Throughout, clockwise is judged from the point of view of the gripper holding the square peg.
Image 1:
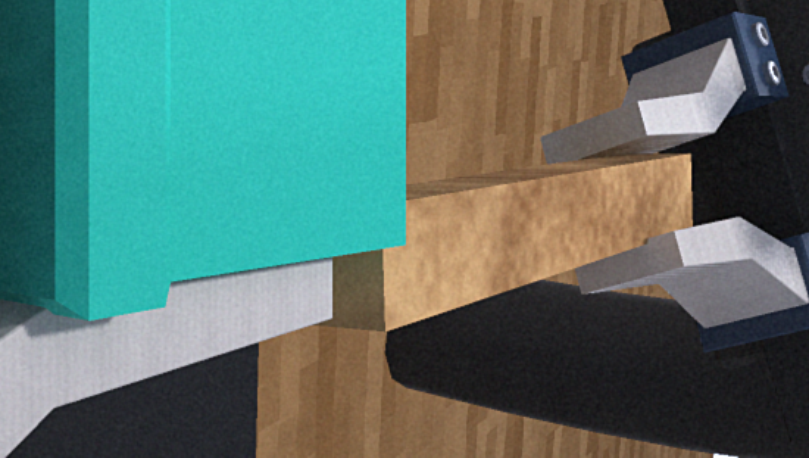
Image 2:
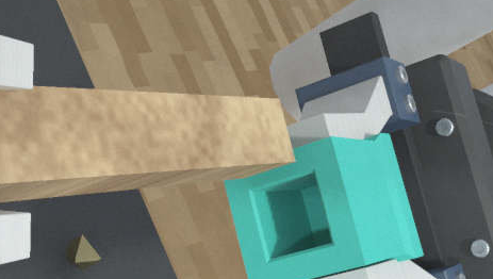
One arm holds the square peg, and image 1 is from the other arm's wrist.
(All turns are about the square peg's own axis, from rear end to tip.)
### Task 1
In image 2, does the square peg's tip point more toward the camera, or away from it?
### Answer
away

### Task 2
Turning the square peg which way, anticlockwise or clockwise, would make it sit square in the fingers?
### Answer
clockwise

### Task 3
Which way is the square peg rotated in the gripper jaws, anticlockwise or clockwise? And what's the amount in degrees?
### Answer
anticlockwise, 17°

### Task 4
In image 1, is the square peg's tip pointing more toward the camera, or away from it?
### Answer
toward
